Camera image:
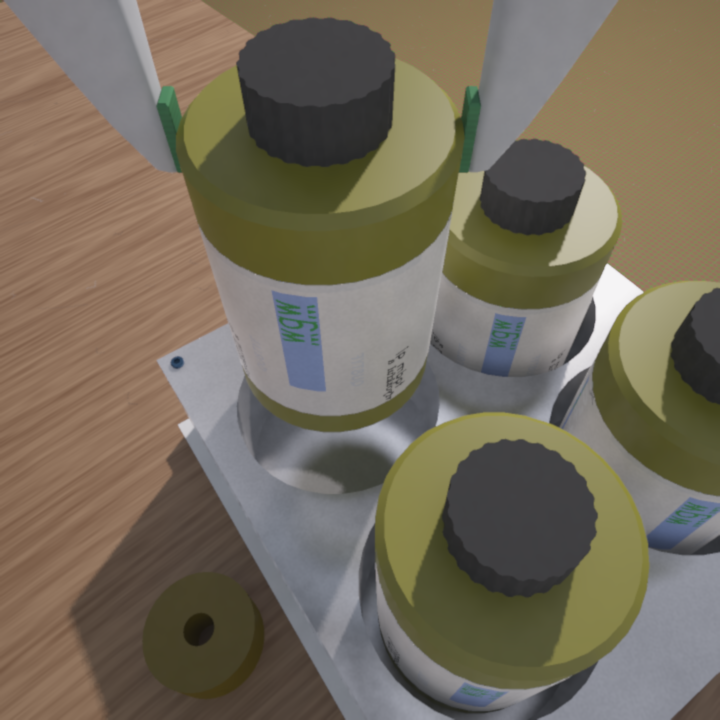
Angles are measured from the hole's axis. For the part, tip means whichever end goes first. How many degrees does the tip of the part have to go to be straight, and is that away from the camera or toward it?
1.7°, toward the camera
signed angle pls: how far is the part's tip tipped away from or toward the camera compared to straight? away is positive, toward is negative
+1.7°
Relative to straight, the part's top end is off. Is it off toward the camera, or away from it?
toward
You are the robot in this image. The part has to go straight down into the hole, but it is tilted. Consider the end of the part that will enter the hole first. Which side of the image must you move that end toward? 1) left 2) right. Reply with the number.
2
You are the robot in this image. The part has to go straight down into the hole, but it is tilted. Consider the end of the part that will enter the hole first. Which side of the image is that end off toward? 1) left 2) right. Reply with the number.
1
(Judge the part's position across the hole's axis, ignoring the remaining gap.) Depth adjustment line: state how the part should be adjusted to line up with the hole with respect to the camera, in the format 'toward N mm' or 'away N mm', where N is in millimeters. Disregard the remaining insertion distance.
toward 5 mm
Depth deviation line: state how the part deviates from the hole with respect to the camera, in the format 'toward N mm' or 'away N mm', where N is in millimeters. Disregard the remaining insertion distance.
away 5 mm
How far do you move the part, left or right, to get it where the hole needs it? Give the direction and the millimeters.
1 mm left
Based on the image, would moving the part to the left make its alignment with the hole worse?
No
